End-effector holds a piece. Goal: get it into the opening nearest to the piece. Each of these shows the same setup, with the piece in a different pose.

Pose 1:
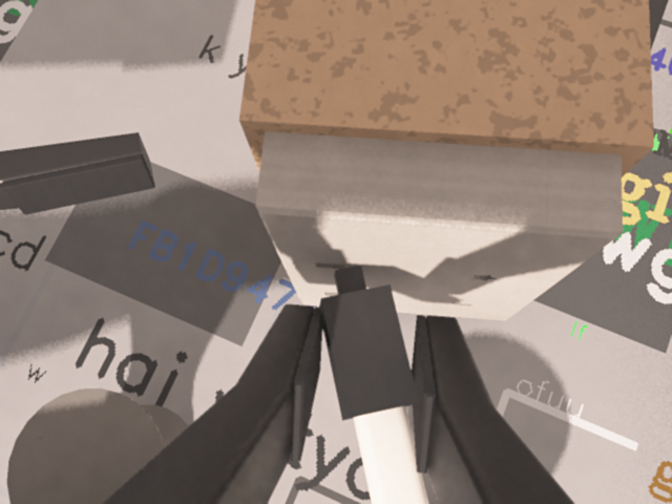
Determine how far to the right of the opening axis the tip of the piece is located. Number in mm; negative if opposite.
2.8
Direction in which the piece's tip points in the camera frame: [-0.21, -0.94, 0.26]

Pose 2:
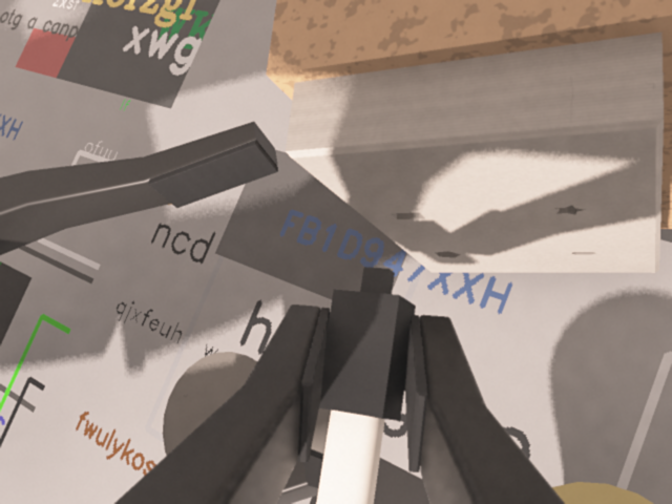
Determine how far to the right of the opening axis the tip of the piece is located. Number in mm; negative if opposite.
-3.9
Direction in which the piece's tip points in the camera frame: [0.16, -0.96, 0.22]

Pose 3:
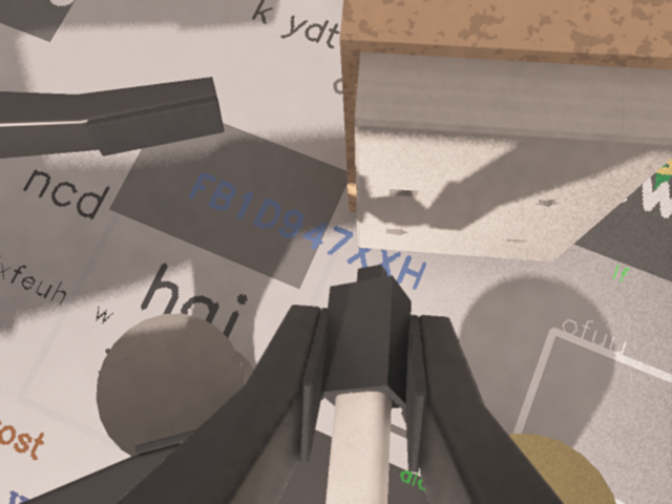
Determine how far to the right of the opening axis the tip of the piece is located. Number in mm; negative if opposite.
-4.4
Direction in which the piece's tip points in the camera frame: [0.09, -0.83, 0.55]

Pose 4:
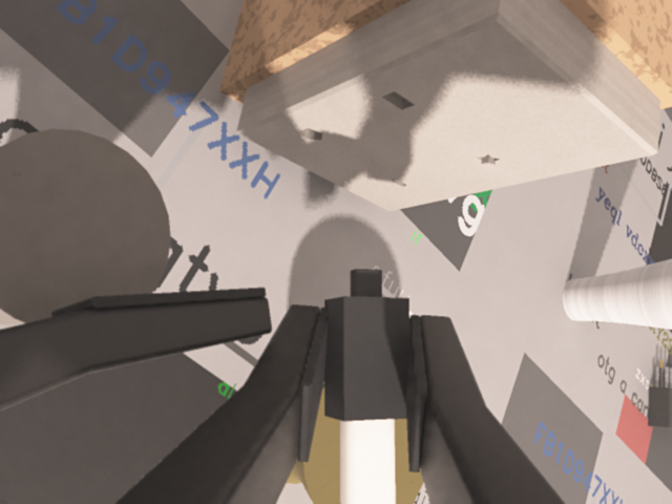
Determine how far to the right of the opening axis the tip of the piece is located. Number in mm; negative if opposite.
-0.3
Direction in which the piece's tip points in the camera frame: [0.00, -0.99, 0.14]

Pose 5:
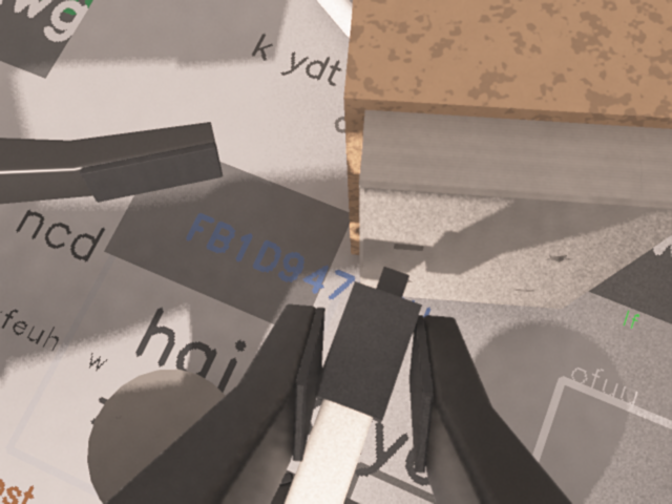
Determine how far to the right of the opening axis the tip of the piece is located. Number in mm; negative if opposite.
-1.8
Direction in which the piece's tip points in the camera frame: [0.35, -0.90, 0.26]

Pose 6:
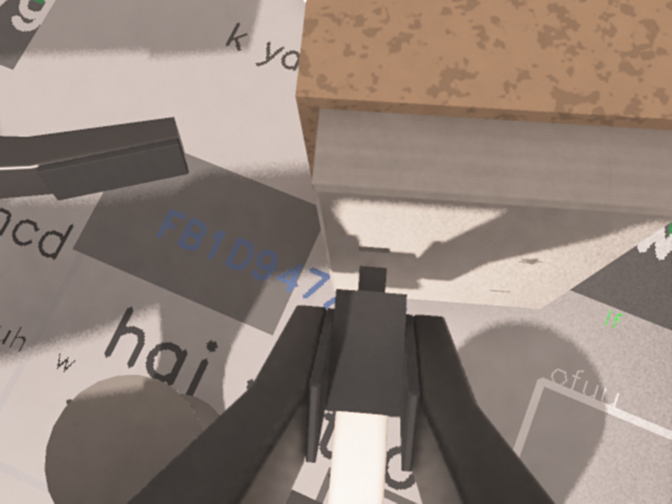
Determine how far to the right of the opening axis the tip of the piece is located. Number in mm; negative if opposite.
0.0
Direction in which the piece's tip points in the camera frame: [0.09, -0.96, 0.25]

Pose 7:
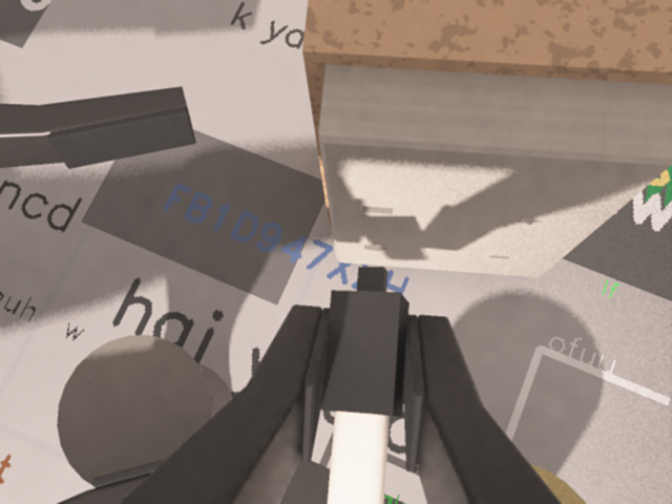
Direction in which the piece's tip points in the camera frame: [0.09, -0.96, 0.25]

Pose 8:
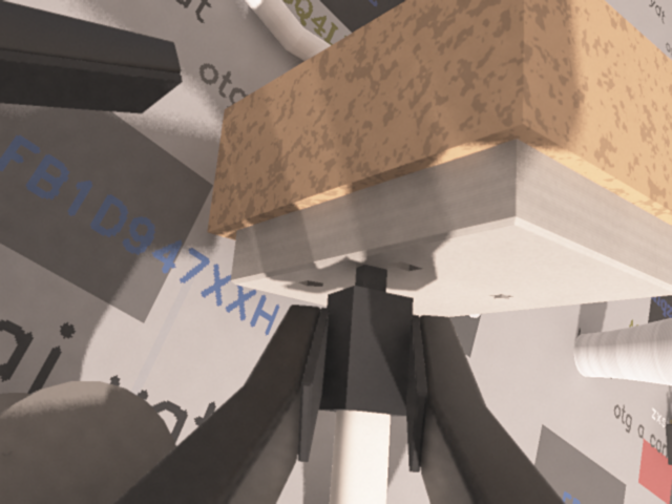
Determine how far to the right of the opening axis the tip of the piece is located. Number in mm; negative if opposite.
-5.4
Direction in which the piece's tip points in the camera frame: [0.07, -0.96, 0.28]
